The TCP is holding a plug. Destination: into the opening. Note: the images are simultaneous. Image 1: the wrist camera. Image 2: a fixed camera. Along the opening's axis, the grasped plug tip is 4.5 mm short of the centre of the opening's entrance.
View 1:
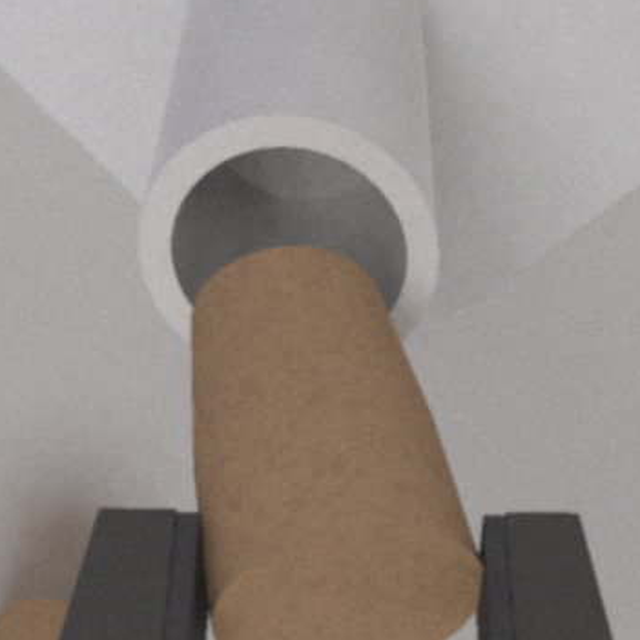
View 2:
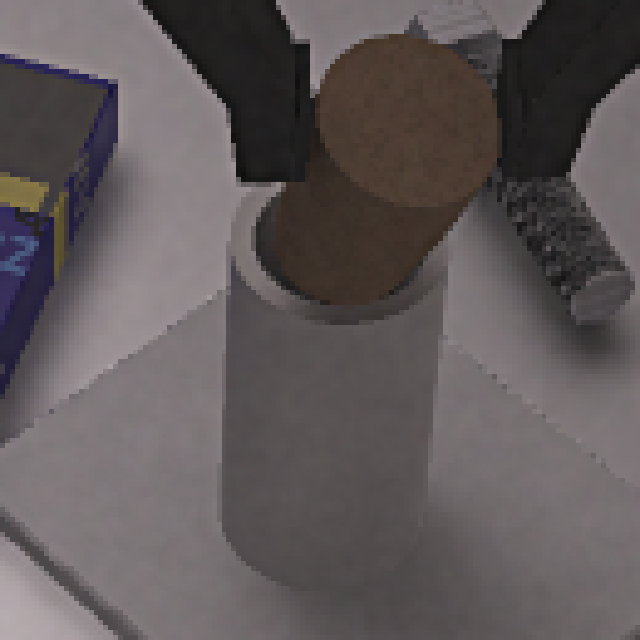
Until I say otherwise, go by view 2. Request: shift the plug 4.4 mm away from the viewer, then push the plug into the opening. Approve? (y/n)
No. Swing the plug's tail end 12° to the left and 14° away from the viewer, pivoting on its tip. Then make that move, and slide it straight in.
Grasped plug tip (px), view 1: (286, 316)
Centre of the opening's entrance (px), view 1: (290, 257)
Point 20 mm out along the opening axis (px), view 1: (282, 363)
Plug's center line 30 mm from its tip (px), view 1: (337, 548)
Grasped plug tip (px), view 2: (341, 241)
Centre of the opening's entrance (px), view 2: (340, 239)
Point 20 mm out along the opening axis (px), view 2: (347, 143)
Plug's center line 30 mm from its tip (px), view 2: (396, 143)
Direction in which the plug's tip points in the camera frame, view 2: [-0.26, 0.53, 0.81]
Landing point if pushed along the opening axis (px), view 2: (339, 263)
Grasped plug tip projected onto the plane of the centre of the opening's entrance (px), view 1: (288, 294)
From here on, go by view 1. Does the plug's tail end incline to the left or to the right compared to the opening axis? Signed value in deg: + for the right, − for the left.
12
